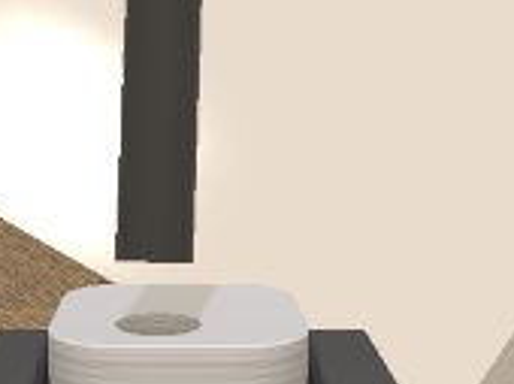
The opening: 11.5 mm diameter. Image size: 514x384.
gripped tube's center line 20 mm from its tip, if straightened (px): (153, 105)
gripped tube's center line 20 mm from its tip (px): (159, 107)
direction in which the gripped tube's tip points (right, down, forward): [-0.04, 1.00, -0.07]
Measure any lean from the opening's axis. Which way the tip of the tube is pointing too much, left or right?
It points too much to the left.
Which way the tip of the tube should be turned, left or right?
It should be turned to the right.
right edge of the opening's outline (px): (201, 323)
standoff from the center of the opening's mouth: 8.8 mm
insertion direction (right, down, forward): [0.00, 0.99, 0.13]
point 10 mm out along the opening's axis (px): (157, 249)
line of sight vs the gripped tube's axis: 90°
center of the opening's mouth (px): (158, 324)
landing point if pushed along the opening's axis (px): (154, 328)
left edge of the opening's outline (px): (114, 324)
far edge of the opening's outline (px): (157, 313)
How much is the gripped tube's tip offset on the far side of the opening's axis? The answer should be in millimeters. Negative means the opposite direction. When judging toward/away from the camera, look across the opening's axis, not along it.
-2.0
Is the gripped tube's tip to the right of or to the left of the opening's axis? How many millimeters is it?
0.5 mm left
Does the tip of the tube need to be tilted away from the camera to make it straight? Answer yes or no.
yes
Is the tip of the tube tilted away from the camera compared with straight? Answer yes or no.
no
